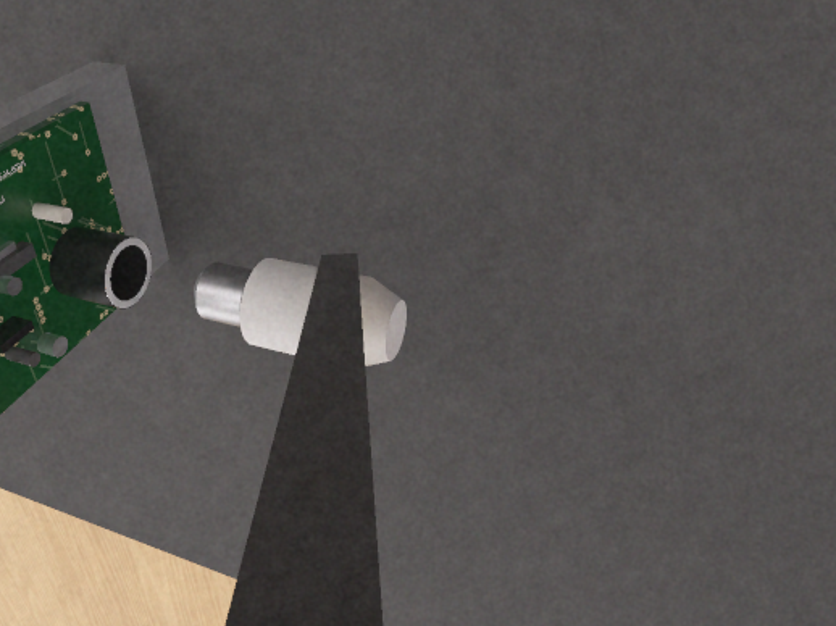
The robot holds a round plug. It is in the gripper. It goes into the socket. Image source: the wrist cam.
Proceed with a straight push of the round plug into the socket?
Yes. It's lined up and straight, so slide it straight in.

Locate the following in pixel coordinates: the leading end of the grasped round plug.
(204, 289)

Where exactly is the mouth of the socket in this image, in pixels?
(129, 273)

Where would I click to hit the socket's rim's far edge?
(145, 276)

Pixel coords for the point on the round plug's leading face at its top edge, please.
(209, 269)

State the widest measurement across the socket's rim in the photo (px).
57

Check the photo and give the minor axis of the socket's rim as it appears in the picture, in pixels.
35

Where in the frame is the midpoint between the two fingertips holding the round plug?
(344, 315)

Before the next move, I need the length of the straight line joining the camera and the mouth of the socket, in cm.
16.6 cm

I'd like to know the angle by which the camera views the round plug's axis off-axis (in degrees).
59

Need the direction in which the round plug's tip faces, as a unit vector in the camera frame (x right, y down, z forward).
[-0.92, -0.18, 0.36]

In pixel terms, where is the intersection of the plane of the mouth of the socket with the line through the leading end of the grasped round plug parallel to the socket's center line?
(128, 272)

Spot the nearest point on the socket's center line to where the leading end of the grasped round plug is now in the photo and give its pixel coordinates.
(205, 289)
